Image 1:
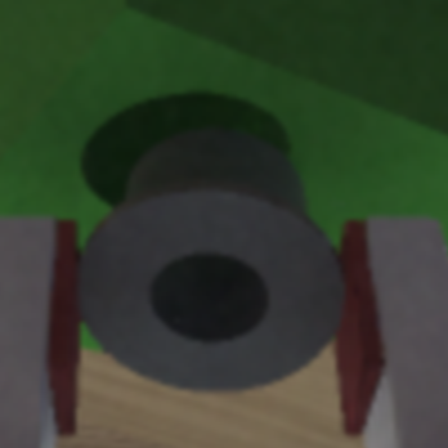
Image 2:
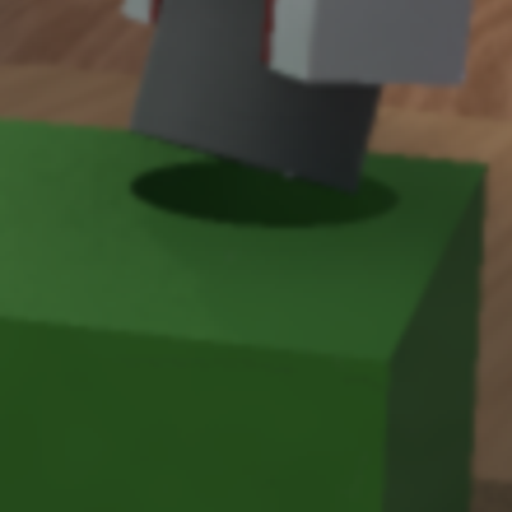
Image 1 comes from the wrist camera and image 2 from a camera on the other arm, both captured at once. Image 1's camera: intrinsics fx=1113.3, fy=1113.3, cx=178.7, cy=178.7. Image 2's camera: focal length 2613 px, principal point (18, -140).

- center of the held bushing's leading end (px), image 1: (215, 203)
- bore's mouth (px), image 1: (186, 161)
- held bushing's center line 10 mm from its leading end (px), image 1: (212, 251)
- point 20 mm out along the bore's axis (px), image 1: (200, 291)
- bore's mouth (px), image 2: (263, 191)
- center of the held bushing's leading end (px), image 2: (240, 162)
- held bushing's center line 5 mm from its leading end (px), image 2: (253, 114)
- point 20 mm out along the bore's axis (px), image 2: (271, 2)
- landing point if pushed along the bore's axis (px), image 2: (239, 202)
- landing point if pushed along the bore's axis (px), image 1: (212, 178)
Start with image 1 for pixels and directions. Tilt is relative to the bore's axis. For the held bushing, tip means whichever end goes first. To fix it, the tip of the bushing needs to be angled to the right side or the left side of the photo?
It needs to be angled to the left side.
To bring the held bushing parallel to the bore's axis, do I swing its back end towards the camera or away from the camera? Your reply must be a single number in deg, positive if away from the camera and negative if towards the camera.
18
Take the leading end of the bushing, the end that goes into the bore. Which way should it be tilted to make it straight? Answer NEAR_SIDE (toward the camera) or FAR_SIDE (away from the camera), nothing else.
NEAR_SIDE
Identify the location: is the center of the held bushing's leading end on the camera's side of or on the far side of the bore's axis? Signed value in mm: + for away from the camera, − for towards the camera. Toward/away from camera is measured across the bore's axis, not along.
4
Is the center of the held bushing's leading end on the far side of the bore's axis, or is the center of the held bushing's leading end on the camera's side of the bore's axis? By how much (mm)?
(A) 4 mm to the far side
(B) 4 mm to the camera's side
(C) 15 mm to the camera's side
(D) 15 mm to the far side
A
